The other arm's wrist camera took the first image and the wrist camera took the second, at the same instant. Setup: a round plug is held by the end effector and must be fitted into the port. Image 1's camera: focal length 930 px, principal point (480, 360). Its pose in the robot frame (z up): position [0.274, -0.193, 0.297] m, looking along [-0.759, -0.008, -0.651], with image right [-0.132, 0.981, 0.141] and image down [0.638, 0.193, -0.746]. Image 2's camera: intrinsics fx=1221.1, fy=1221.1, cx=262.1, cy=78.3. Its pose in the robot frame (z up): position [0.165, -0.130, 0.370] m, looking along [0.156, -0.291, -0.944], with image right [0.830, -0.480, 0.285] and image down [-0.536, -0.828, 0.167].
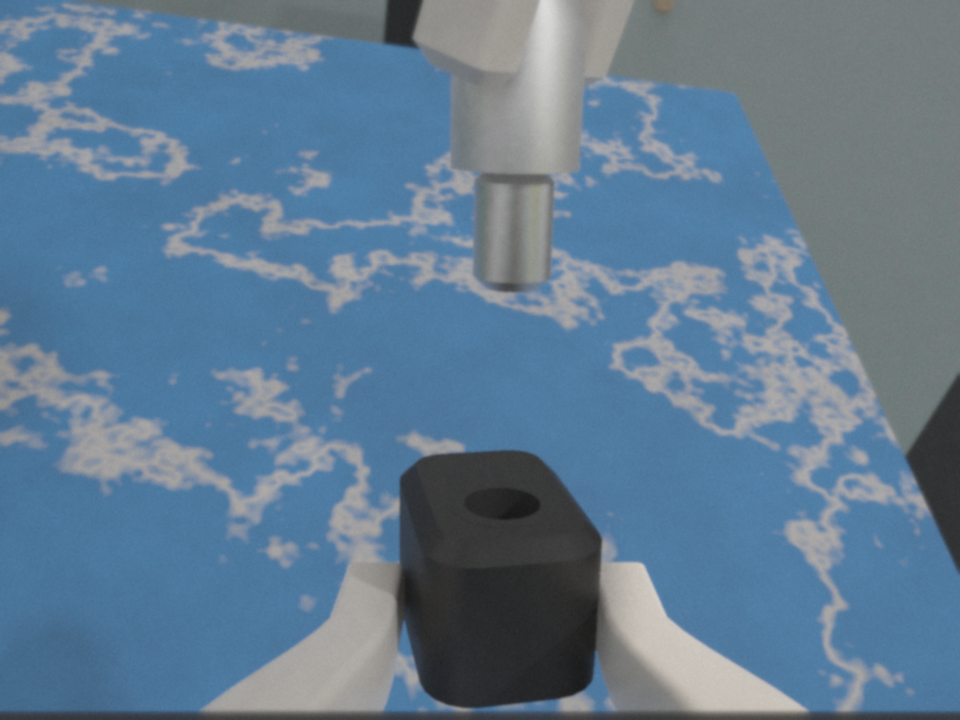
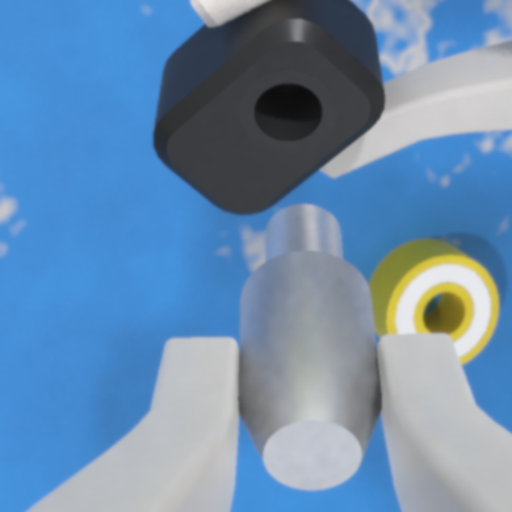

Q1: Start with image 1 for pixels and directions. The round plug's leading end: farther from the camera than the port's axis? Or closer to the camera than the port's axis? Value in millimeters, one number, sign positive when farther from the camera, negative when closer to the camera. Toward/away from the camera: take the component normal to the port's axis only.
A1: -1.9
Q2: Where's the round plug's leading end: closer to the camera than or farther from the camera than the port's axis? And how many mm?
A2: closer, 1.9 mm
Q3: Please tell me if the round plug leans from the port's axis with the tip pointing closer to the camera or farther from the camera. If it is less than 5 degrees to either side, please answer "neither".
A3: neither
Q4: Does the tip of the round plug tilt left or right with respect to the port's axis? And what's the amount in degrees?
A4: right, 0.1 degrees
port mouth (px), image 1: (502, 503)
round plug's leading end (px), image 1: (511, 287)
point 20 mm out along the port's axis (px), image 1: (506, 356)
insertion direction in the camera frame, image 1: [-0.02, 0.96, 0.27]
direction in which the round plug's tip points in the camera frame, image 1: [-0.02, 0.96, 0.28]
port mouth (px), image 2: (288, 112)
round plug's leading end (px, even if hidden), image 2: (302, 228)
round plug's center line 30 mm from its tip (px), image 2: (310, 405)
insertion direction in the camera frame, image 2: [0.01, -0.50, 0.86]
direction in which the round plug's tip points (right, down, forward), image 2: [0.00, -0.50, 0.86]
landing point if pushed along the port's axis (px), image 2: (298, 105)
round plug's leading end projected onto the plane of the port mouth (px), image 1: (504, 509)
